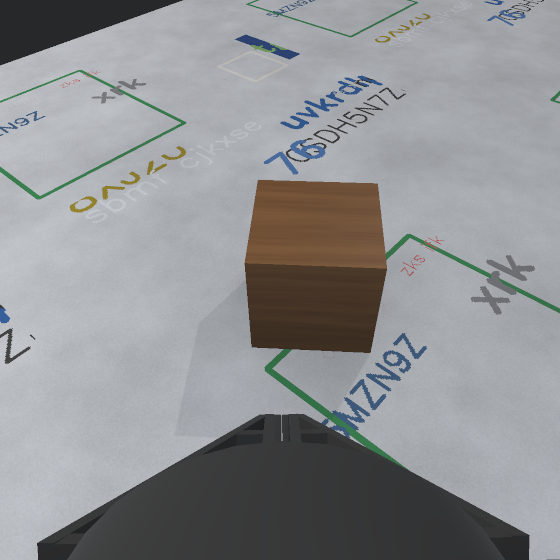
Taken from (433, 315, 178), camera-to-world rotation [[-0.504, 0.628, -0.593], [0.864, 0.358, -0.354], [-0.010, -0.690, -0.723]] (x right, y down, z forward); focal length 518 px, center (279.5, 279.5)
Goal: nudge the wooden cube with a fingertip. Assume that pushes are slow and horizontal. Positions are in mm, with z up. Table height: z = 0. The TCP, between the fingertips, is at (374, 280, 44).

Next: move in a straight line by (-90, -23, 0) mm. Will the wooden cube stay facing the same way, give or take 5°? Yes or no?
No

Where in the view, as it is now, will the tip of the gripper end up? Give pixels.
(346, 226)

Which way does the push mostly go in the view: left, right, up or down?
up

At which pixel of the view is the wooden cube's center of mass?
(314, 266)
